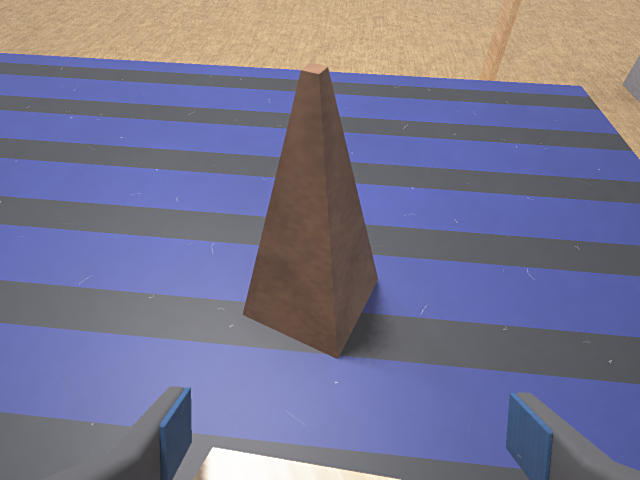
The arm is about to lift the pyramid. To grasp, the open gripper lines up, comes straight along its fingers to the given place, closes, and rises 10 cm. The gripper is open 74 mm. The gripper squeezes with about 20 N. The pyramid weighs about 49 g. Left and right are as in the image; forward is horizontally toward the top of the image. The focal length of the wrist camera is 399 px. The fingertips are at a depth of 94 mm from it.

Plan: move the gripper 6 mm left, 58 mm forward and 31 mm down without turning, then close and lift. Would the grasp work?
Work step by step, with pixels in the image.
Open fingertips: (226, 292) and (415, 295)
Their height above the table: 22 mm
Way in: clear.
The fingers overlap it by 14 mm from their tips.
They meet a corner or a slope.
That's too steep for friction to hold.
Answer: No

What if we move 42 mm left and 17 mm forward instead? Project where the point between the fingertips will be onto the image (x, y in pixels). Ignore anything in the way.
(186, 349)

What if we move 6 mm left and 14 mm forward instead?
(325, 361)

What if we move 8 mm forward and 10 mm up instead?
(351, 364)

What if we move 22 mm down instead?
(345, 447)

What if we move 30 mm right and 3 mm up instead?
(481, 413)

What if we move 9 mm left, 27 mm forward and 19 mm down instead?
(312, 350)

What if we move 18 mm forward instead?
(346, 346)

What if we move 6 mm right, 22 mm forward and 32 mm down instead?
(358, 386)
